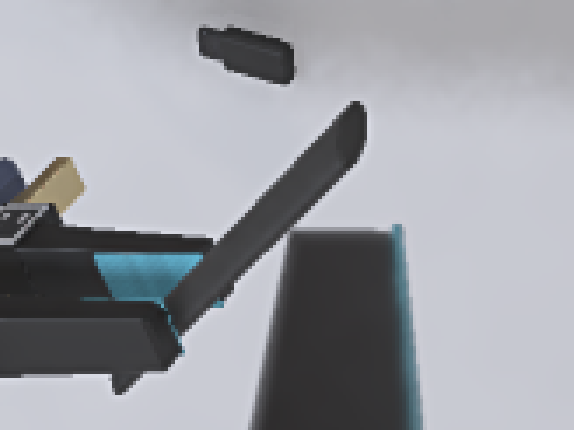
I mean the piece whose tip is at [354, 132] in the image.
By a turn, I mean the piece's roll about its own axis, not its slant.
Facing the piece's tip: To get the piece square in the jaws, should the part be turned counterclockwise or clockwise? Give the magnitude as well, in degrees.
20° clockwise

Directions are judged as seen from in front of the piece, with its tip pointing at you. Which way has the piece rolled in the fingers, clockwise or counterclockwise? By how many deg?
20° counterclockwise
